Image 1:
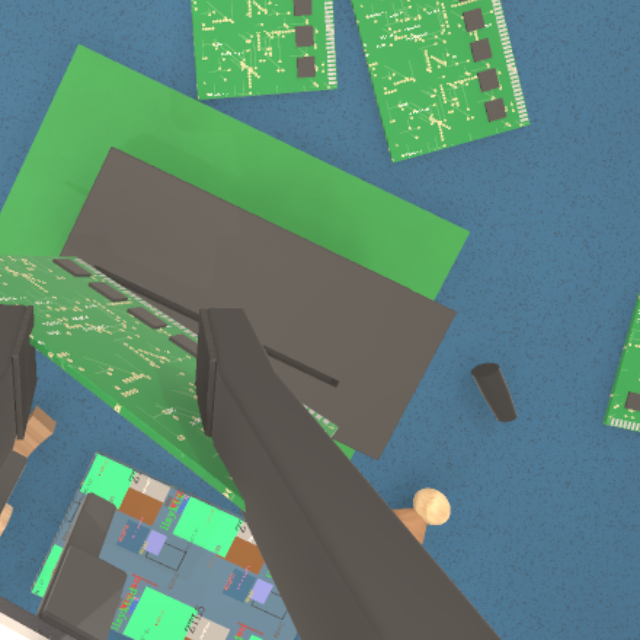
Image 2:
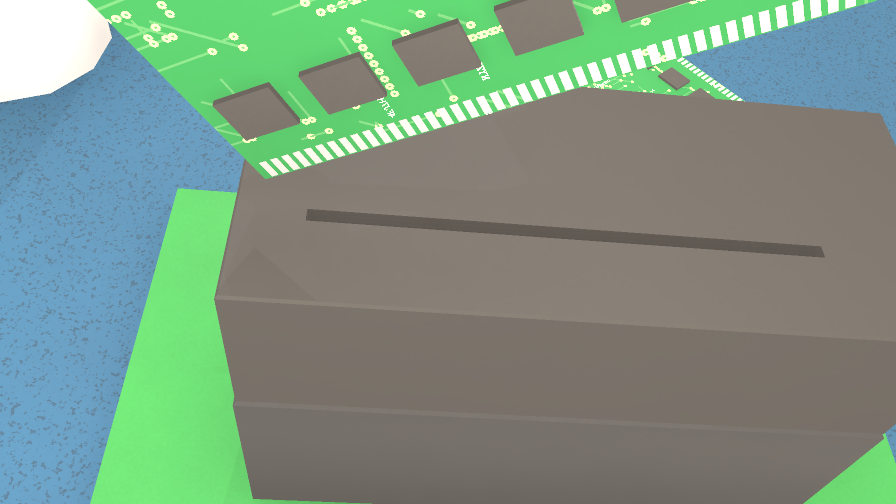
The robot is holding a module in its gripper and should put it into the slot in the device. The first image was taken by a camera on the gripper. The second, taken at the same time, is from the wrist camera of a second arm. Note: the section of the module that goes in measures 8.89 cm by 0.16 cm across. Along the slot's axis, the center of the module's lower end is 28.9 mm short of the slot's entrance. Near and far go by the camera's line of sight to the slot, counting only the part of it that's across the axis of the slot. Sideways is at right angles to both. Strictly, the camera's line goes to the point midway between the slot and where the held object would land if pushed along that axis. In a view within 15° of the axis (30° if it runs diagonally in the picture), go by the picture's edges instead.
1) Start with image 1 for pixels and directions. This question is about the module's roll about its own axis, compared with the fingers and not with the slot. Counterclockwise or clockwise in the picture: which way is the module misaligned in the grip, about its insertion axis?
clockwise
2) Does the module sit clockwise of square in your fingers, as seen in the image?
Yes
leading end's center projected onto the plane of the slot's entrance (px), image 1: (182, 309)
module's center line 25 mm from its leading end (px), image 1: (151, 343)
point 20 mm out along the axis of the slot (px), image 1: (225, 344)
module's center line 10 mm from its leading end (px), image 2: (508, 48)
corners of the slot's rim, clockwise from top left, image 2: (315, 209), (813, 245), (817, 257), (313, 221)
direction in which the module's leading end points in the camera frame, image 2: [0.39, 0.51, 0.77]
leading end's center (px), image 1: (190, 333)
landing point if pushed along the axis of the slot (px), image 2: (499, 227)
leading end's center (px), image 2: (532, 98)
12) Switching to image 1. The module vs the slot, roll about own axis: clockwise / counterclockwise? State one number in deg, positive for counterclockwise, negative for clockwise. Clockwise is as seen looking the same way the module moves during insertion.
-1
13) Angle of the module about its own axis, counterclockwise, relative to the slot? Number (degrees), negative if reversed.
-1
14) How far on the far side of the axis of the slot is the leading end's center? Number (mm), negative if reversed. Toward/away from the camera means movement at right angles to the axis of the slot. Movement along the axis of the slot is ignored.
-9.7
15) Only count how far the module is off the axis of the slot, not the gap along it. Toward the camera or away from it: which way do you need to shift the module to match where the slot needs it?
Away
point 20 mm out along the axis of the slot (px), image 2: (602, 151)
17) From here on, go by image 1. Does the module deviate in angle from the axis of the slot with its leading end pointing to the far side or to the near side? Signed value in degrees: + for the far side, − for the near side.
21
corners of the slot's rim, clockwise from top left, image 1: (98, 266), (335, 379), (332, 386), (95, 273)
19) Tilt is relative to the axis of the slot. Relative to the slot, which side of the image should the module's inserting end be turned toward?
Left
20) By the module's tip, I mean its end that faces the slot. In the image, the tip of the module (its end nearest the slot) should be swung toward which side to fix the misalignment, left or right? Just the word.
left
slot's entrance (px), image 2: (572, 233)
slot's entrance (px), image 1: (215, 326)
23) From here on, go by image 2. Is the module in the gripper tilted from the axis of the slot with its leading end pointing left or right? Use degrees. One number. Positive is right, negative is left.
27
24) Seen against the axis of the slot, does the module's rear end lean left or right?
left
